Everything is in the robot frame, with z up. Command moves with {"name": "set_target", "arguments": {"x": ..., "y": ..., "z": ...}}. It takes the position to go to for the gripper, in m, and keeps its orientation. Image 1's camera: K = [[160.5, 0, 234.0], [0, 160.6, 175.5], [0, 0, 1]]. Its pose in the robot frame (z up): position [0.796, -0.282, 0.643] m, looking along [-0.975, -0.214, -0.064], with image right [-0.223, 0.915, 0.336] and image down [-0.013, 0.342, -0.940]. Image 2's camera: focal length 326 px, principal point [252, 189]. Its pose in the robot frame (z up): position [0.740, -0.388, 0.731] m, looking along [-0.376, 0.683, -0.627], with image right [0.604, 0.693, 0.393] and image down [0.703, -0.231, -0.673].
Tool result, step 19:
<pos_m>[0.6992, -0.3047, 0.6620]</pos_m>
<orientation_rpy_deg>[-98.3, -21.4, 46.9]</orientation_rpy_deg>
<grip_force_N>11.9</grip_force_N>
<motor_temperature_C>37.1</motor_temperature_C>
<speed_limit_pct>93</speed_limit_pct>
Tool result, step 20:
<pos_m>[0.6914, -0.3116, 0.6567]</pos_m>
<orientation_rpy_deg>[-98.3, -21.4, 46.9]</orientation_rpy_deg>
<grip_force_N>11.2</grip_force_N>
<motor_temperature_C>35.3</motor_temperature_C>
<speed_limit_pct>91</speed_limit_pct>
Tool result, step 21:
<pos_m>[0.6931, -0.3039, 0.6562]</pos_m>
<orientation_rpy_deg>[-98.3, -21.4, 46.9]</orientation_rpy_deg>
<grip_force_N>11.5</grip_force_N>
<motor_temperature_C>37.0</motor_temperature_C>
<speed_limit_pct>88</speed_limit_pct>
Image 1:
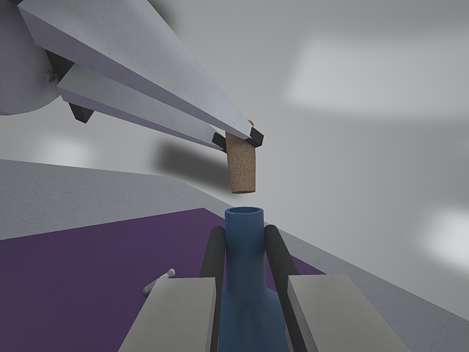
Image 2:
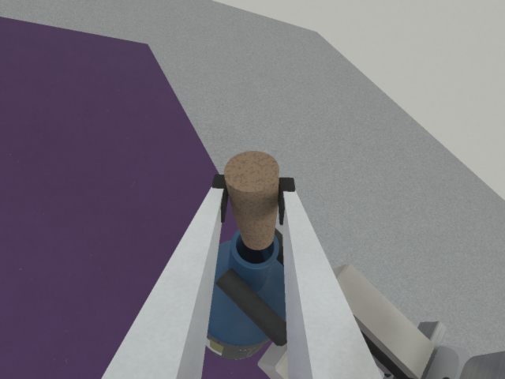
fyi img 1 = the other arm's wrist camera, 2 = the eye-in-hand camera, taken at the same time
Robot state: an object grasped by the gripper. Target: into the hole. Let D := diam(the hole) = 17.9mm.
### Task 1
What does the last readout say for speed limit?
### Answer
88%

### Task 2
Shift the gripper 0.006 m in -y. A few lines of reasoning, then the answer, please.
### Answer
Now at [0.6931, -0.3039, 0.6562]
Move by [0.0000, -0.0060, 0.0000]
x: 0.6931 + 0.0000 = 0.6931
y: -0.3039 - 0.0060 = -0.3099
z: 0.6562 + 0.0000 = 0.6562
Answer: {"name": "set_target", "arguments": {"x": 0.6931, "y": -0.3099, "z": 0.6562}}

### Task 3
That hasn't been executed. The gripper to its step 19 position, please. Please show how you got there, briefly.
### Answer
Now at [0.6931, -0.3039, 0.6562]
Move by [0.0061, -0.0008, 0.0058]
x: 0.6931 + 0.0061 = 0.6992
y: -0.3039 - 0.0008 = -0.3047
z: 0.6562 + 0.0058 = 0.6620
Answer: {"name": "set_target", "arguments": {"x": 0.6992, "y": -0.3047, "z": 0.6620}}
